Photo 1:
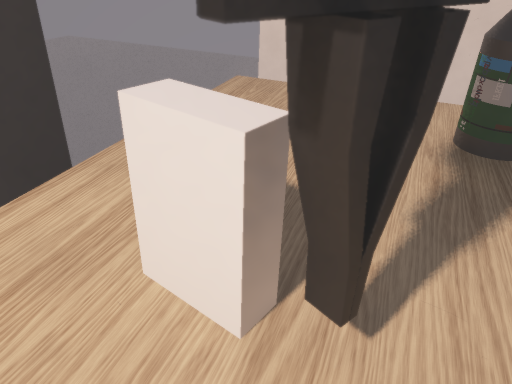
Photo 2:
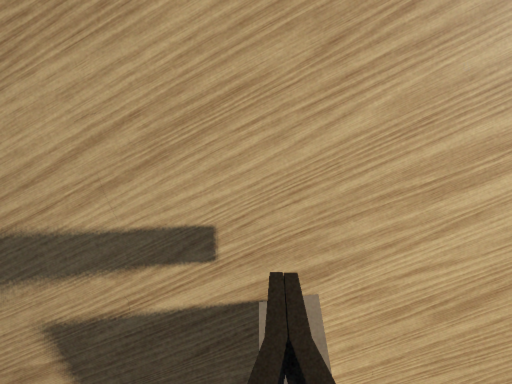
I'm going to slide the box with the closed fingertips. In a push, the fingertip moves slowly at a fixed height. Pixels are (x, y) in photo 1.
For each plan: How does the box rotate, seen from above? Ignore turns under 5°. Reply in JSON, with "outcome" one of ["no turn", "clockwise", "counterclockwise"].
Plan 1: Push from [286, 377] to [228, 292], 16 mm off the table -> {"outcome": "no turn"}
